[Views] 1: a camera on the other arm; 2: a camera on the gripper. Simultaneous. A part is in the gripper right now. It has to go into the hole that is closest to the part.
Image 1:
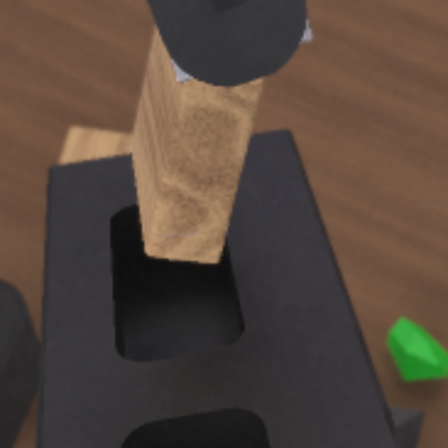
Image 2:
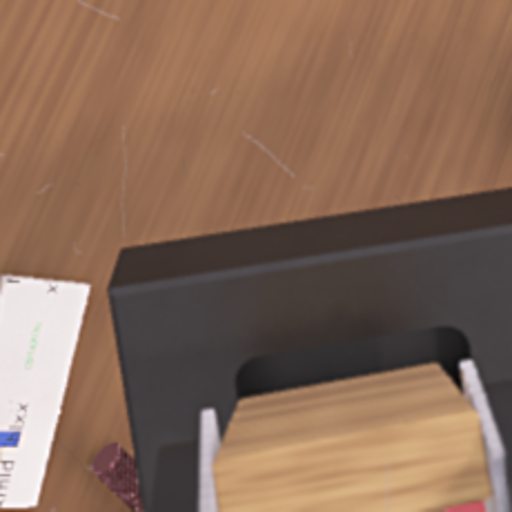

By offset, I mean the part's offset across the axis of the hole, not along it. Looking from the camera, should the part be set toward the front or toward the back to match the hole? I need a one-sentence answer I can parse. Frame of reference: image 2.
It should be set toward the back.
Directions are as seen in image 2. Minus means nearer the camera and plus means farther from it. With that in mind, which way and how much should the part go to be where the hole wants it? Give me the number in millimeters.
+1 mm
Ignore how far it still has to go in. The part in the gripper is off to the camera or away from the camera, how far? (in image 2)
To the camera, 1 mm.
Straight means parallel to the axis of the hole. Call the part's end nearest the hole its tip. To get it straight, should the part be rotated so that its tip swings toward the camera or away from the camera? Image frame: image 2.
Toward the camera
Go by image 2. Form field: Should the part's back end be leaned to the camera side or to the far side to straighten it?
The back end should be leaned 19° to the far side.
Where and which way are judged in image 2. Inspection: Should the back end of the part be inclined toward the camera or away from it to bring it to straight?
The back end should be inclined 19° away from the camera.
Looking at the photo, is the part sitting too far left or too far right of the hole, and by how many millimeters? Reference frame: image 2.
Too far left, 2 mm
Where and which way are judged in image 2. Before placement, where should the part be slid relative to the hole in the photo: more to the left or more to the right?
It should be slid more to the right.
